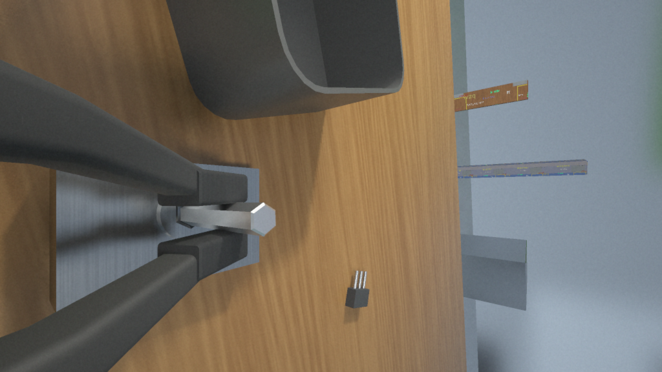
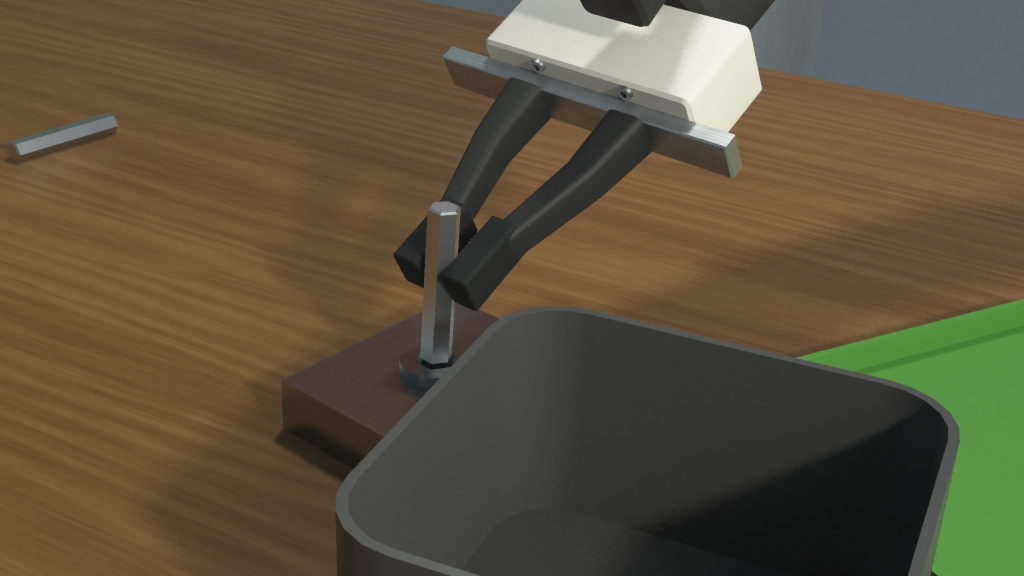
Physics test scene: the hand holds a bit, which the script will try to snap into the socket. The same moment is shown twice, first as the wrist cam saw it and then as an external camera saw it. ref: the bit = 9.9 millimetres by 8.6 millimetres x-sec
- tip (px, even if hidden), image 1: (191, 213)
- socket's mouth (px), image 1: (190, 213)
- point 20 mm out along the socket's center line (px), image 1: (216, 215)
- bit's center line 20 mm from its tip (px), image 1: (215, 215)
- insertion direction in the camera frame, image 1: [-0.79, 0.00, 0.61]
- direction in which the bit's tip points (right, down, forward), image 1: [-0.77, 0.02, 0.63]
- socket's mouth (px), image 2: (436, 359)
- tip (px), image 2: (435, 357)
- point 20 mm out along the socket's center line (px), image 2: (437, 300)
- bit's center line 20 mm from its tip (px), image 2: (439, 299)
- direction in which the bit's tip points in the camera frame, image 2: [-0.07, 0.89, 0.45]
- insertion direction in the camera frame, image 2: [-0.04, 0.89, 0.46]
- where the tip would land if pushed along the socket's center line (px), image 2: (435, 358)
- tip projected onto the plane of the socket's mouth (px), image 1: (190, 213)
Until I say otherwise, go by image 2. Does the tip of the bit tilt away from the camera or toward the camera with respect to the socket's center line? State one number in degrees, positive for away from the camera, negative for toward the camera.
-1
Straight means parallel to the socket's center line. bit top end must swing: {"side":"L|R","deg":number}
{"side":"L","deg":2}
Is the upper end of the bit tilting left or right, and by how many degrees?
Right, 2 degrees
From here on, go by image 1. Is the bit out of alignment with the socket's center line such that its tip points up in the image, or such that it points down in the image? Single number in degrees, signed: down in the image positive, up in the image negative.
1
